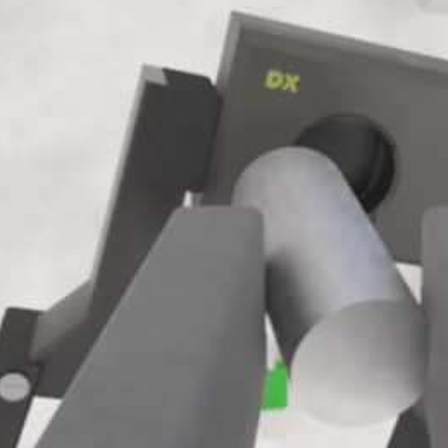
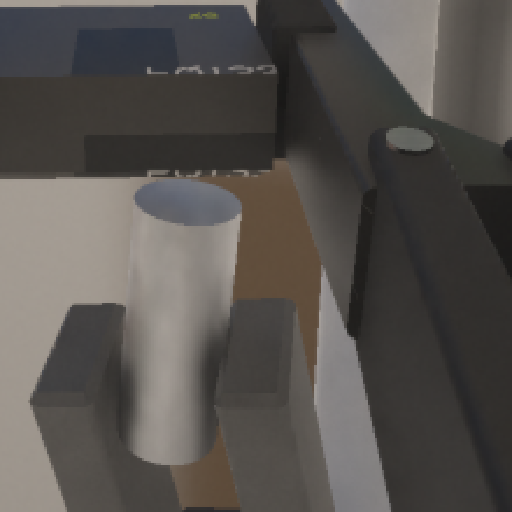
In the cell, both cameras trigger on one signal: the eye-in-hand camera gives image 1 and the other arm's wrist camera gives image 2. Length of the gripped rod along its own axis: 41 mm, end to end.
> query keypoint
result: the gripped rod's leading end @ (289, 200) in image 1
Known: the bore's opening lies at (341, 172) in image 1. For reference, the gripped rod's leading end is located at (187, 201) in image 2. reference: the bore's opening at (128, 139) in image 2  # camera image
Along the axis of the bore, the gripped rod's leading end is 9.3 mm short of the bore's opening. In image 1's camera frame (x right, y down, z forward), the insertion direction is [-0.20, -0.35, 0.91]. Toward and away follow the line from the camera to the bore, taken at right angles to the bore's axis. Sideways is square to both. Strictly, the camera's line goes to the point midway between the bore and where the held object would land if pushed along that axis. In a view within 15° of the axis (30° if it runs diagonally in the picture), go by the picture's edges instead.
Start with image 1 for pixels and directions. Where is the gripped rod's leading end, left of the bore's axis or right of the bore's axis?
left
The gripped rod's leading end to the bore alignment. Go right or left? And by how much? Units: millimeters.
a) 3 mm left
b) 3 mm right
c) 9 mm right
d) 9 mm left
c
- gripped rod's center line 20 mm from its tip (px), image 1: (321, 269)
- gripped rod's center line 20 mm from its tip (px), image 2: (177, 316)
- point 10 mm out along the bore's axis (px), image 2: (128, 197)
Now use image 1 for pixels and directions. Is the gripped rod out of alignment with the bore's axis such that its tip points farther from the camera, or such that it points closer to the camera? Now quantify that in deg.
7° closer
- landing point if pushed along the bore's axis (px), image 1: (280, 179)
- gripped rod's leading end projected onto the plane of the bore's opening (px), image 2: (188, 146)
